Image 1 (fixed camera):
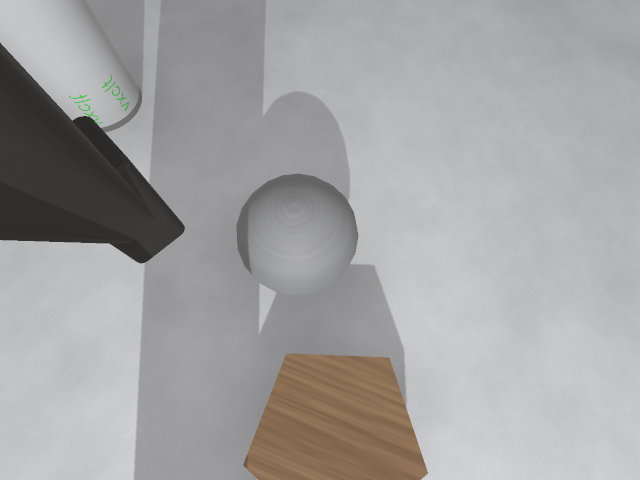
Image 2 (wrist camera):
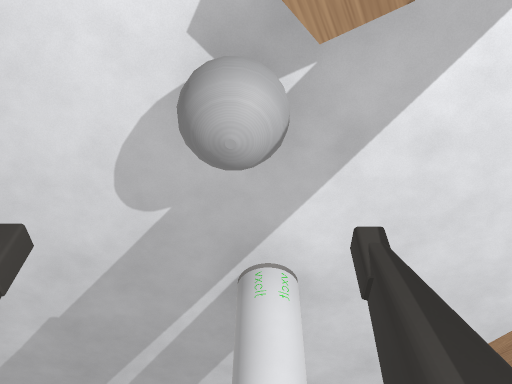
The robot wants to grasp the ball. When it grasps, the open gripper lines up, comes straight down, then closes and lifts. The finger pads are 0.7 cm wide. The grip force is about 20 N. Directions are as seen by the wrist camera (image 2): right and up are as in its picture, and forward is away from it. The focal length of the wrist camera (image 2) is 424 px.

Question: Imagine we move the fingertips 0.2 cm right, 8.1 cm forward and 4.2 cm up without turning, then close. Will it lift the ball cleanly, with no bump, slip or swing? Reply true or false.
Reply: false
